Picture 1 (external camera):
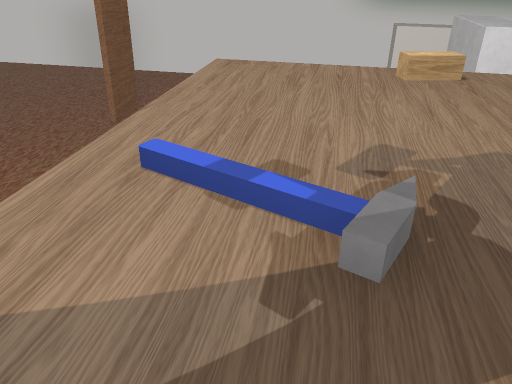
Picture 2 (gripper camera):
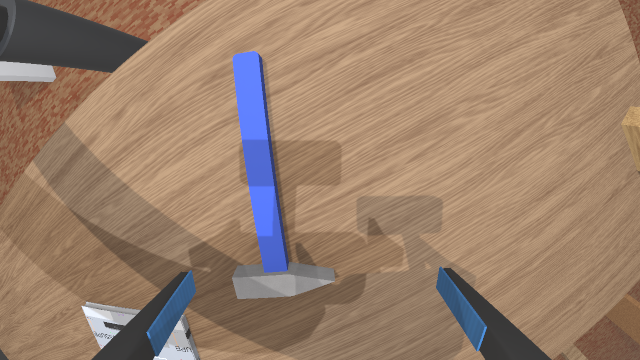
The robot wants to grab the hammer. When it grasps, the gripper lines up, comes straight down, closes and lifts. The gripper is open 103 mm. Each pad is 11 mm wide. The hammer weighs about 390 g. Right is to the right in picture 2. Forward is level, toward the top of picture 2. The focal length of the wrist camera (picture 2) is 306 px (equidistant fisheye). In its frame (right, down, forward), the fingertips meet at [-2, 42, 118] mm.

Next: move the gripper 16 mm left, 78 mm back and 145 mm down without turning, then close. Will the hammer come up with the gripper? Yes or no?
No

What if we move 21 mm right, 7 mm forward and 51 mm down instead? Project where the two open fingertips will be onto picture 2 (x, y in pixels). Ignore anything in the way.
[259, 224] and [440, 219]
